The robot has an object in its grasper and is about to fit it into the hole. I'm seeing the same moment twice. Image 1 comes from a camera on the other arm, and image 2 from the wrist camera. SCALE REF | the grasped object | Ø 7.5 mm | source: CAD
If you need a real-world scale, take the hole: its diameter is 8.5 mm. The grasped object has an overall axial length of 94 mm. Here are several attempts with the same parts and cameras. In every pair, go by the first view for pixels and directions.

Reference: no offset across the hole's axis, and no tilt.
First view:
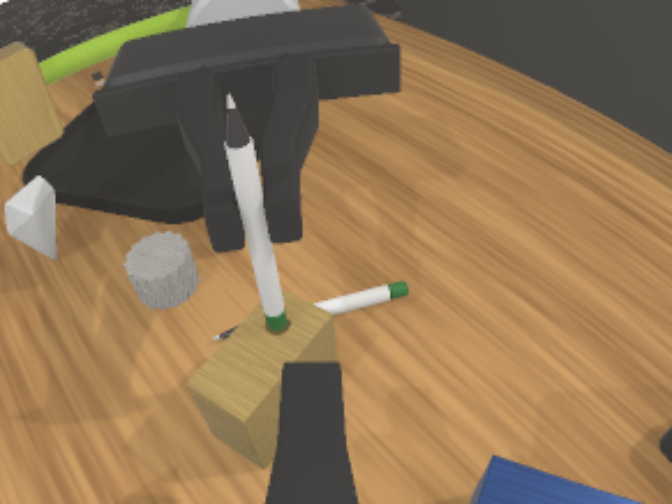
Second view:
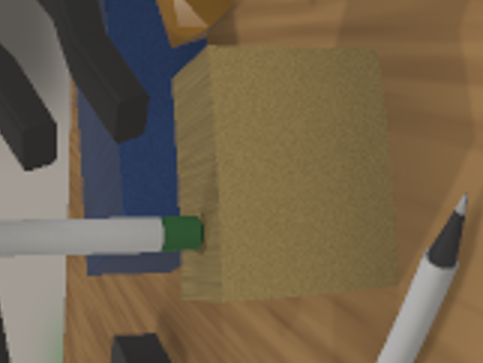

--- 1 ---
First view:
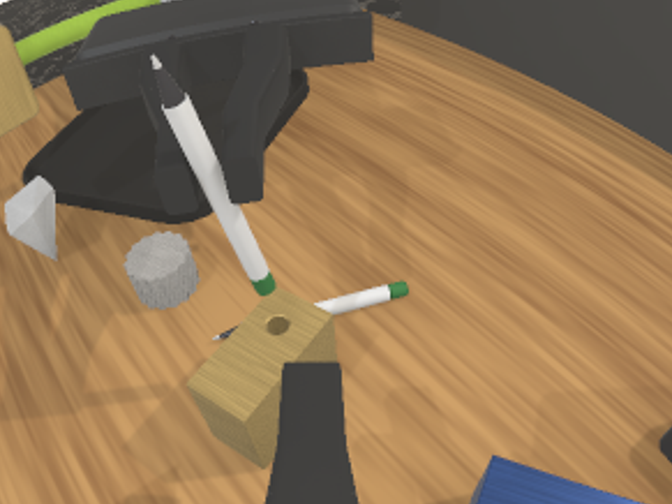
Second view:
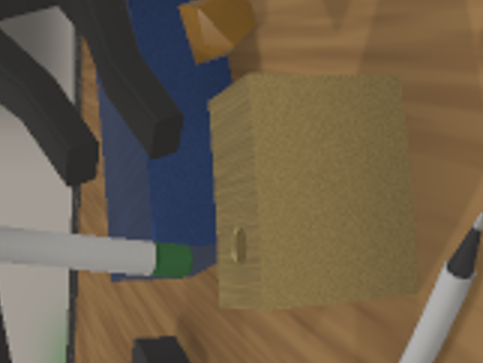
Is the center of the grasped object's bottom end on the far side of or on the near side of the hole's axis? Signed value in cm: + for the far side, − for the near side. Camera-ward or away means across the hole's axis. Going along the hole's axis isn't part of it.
0.5
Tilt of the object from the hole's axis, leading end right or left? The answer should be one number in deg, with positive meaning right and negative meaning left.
9
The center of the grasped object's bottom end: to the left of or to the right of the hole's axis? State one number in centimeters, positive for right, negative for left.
-0.1
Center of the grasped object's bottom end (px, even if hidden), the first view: [266, 289]
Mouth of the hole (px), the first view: [277, 324]
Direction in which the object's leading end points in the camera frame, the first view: [0.24, 0.57, 0.79]

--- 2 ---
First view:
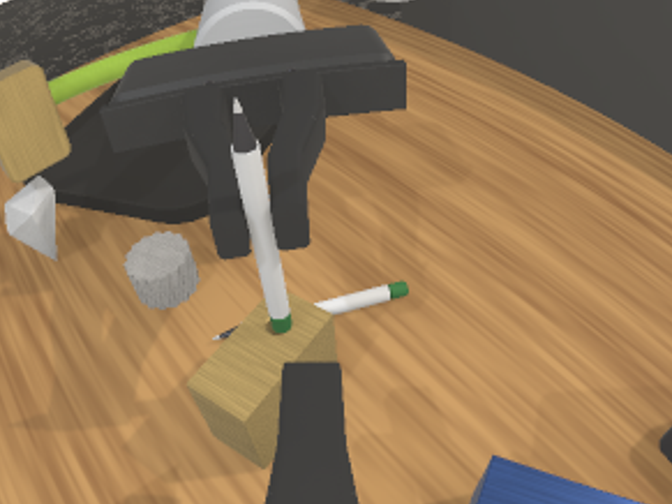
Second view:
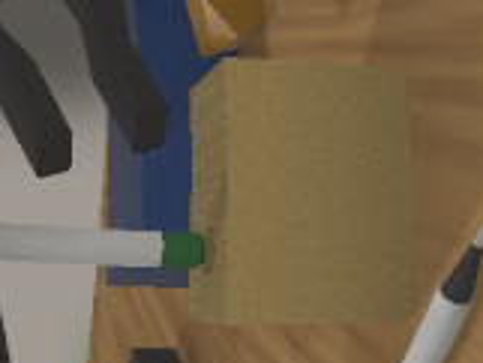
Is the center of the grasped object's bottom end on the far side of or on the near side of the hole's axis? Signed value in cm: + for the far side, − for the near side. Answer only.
-0.2
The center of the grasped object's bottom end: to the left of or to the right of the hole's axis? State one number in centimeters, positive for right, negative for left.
0.2
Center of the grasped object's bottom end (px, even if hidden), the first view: [282, 326]
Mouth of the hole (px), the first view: [277, 324]
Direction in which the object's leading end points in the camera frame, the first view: [0.08, 0.59, 0.80]
